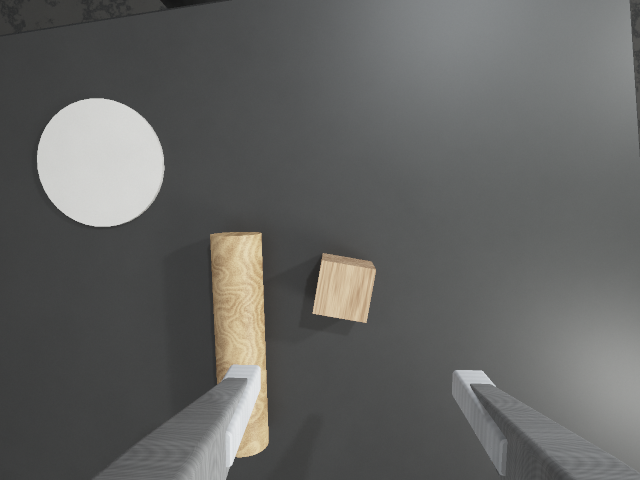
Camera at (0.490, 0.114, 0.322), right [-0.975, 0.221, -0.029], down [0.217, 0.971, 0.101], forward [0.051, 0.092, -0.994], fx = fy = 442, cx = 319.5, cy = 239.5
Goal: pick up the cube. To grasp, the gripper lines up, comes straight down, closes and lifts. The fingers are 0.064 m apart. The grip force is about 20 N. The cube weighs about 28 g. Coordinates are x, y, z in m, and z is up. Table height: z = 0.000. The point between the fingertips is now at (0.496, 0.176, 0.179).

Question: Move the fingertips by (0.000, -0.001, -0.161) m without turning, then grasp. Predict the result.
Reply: It's held firmly, and lifts cleanly.

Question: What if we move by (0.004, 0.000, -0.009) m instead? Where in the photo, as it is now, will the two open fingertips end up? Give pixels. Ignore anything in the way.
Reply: (253, 369) and (433, 374)

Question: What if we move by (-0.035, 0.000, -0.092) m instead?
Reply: (351, 294) and (471, 297)

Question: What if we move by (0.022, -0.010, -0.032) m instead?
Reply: (215, 332) and (372, 336)
